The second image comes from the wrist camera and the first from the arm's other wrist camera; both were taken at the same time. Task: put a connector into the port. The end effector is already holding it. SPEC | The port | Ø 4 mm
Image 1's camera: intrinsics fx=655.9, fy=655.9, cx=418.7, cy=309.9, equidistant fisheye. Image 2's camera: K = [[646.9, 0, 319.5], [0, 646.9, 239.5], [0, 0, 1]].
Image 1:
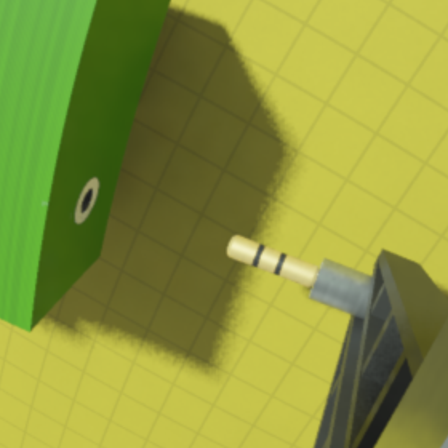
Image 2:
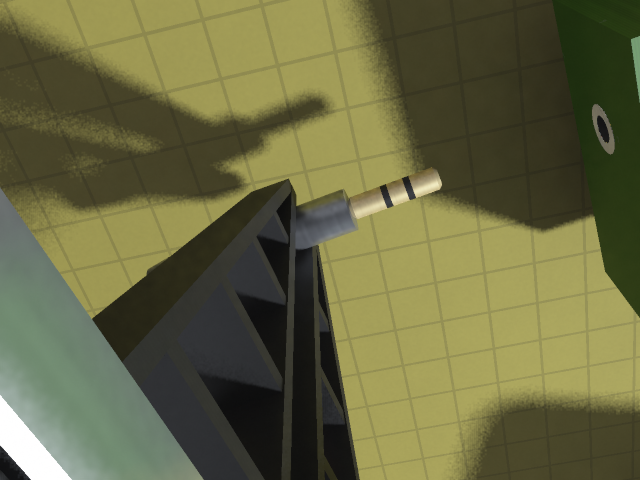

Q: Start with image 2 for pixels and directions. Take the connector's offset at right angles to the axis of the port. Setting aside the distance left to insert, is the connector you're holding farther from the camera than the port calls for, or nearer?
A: Farther
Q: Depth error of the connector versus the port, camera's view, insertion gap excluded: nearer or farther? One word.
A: farther
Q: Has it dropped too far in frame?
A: No
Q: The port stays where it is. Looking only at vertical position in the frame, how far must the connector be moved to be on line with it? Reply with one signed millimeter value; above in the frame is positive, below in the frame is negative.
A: -1.2 mm
